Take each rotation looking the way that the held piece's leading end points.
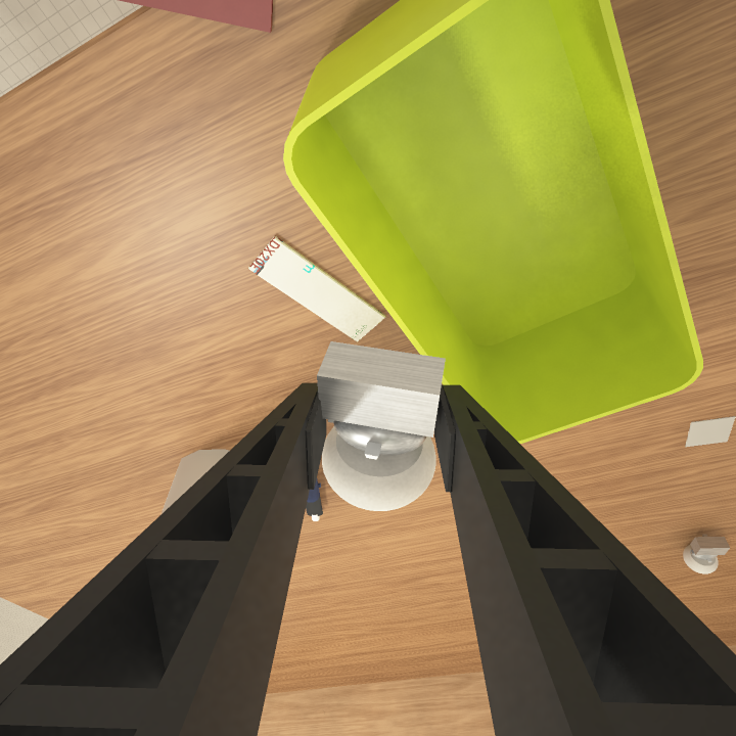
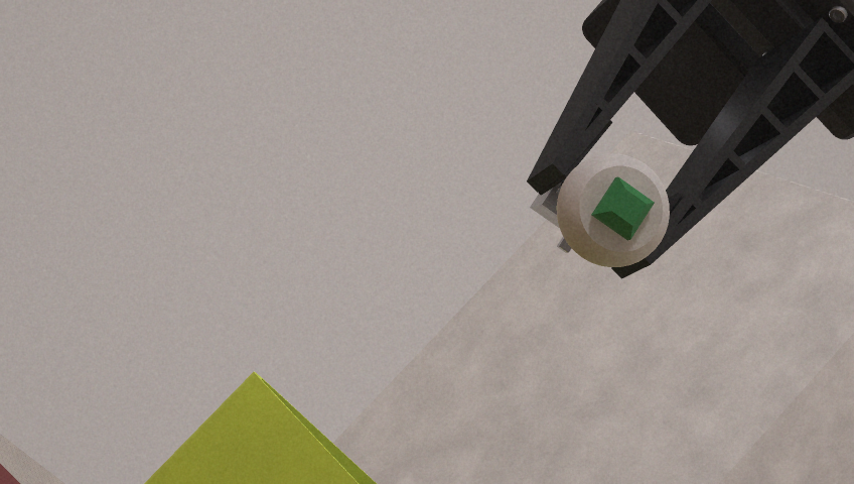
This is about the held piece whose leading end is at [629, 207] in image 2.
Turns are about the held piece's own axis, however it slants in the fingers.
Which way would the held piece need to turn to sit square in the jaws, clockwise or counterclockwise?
Counterclockwise

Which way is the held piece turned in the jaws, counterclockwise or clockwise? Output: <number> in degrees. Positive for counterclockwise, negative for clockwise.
-10.5
